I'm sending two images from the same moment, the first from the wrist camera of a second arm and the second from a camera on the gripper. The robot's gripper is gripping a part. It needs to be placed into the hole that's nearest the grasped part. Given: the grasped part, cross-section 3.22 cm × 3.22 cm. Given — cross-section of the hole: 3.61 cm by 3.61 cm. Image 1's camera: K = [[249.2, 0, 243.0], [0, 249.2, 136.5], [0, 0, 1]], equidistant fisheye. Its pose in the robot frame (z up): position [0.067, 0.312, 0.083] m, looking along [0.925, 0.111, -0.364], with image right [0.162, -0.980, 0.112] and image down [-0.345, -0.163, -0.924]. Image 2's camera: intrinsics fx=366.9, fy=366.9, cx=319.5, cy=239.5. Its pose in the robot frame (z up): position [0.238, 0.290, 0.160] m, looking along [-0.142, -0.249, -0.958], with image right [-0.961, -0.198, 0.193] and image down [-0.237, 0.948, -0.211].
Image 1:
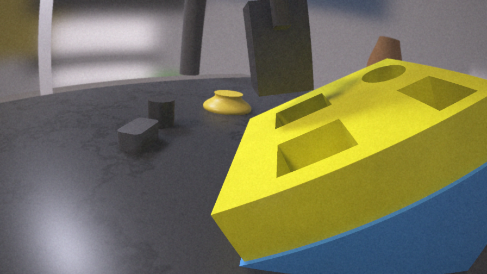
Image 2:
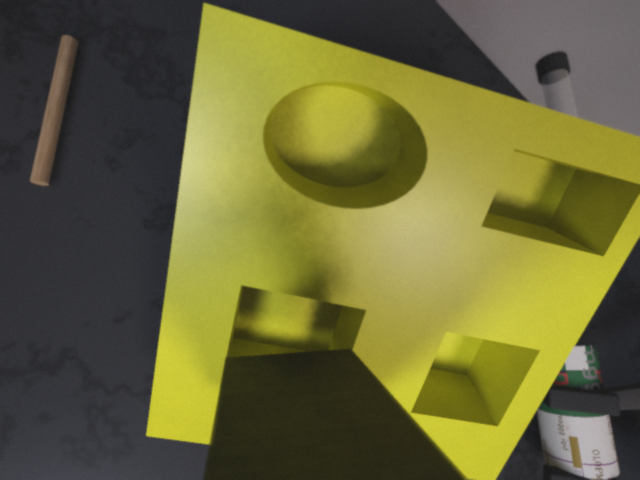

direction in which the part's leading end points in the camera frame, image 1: [0.12, 0.92, 0.38]
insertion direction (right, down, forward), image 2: [-0.06, -0.36, 0.93]
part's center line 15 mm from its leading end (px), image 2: (298, 448)
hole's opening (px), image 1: (300, 109)
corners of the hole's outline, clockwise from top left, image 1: (276, 113), (321, 92), (332, 104), (275, 129)
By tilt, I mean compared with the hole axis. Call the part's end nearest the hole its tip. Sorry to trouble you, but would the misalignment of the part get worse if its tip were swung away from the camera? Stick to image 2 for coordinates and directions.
Yes
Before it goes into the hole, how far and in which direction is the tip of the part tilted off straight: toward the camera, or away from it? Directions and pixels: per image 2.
20° away from the camera
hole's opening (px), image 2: (290, 350)
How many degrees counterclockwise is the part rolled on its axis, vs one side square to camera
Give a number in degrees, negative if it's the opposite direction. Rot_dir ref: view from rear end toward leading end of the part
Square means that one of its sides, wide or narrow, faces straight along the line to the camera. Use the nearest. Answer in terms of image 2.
-12
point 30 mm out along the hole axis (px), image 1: (280, 66)
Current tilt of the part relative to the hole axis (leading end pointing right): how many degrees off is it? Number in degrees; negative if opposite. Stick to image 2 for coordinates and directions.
-7
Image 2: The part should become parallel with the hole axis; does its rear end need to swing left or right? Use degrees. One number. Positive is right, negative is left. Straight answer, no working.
-7
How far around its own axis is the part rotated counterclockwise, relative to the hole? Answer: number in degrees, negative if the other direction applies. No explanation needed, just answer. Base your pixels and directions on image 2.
+13
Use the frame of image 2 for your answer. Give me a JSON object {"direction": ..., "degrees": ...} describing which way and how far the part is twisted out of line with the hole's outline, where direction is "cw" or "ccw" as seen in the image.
{"direction": "ccw", "degrees": 13}
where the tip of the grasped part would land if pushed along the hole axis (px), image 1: (292, 113)
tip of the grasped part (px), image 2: (290, 415)
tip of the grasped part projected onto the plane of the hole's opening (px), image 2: (291, 367)
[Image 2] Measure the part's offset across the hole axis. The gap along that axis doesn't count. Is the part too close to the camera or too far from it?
Too far
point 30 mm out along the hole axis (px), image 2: (289, 436)
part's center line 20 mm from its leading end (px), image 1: (277, 56)
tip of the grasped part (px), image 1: (280, 88)
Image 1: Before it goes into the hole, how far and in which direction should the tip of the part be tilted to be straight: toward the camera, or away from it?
4° toward the camera
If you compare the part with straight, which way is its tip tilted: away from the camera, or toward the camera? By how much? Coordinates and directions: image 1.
Away from the camera, 4 degrees
